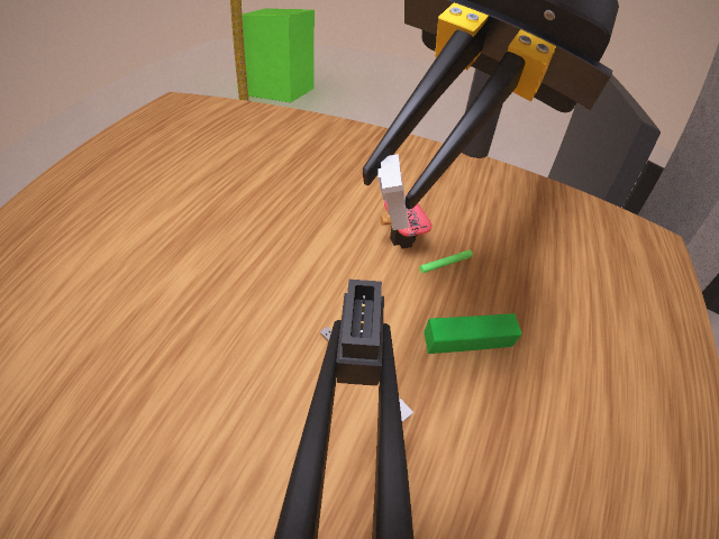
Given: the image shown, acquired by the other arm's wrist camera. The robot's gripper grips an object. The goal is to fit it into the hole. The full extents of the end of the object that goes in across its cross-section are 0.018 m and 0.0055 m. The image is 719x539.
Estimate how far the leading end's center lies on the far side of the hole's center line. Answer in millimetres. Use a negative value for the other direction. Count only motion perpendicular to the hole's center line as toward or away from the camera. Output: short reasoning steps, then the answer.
Leading end at [399, 213], hole at [363, 310]
Gap along the axis ≈ 5.1 mm
Pushed straight in, it lands at [398, 224]
Its miss has a component of 89.0 px farther from the camera
Scale that way ≈ 2.28 px/mm
Offset = 89.0 / 2.28 = 39.0 mm
So: 39.0

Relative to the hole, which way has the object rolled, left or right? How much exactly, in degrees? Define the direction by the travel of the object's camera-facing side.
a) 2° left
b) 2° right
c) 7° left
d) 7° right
b

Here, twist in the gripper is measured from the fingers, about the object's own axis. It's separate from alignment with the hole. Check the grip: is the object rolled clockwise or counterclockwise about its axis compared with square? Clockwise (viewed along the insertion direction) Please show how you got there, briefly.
Across its leading end, its midline runs from [391, 214] to [407, 212]
Square in the fingers, that would run from [393, 211] to [406, 214]
So it's rolled about 34° counterclockwise
So: counterclockwise

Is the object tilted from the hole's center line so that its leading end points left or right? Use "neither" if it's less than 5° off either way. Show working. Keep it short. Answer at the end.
Leading end at [399, 213]
10 mm back along its center line: [394, 189]
If it were straight, that would be at [402, 189]
The difference has a component of 8.0 px left
At about 3.02 px/mm, that's 8.0 / 3.02 = 2.6 mm
Its tail end leans asin(2.6 / 10) = 15° that way, so its leading end points right
So: right

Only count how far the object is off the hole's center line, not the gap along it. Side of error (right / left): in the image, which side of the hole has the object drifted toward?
Right

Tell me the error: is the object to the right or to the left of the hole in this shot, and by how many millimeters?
To the right, 7.7 millimeters

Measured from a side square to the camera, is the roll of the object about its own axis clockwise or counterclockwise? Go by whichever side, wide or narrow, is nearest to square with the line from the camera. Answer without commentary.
clockwise
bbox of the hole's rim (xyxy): [350, 284, 374, 338]
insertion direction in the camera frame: [-0.03, 0.69, 0.73]
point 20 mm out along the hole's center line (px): [366, 262]
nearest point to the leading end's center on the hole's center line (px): [363, 299]
